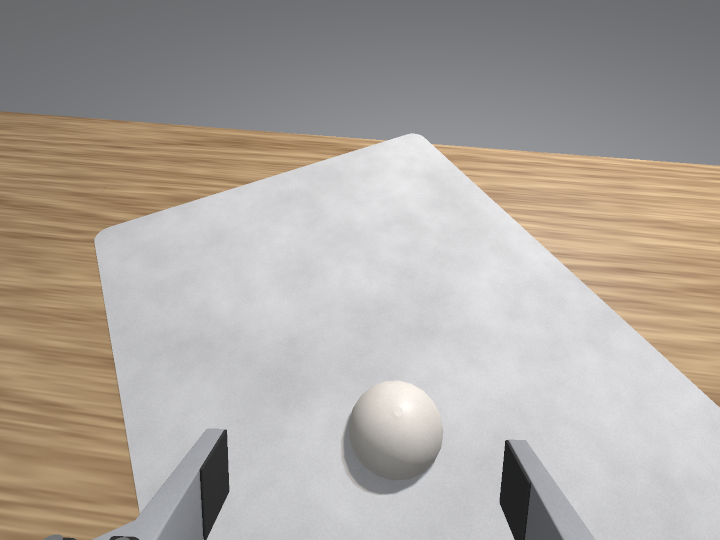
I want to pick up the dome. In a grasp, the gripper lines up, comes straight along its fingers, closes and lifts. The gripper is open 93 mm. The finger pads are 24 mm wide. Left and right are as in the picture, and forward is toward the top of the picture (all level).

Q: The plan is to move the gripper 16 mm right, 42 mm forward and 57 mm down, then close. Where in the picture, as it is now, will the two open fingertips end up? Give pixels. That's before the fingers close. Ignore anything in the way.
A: (302, 404) and (485, 411)

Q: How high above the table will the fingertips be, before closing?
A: 15 mm

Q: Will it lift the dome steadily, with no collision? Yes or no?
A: Yes

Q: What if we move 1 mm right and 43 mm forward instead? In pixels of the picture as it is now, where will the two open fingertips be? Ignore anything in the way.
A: (252, 349) and (481, 356)

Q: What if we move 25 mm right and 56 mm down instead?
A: (314, 495) and (524, 504)
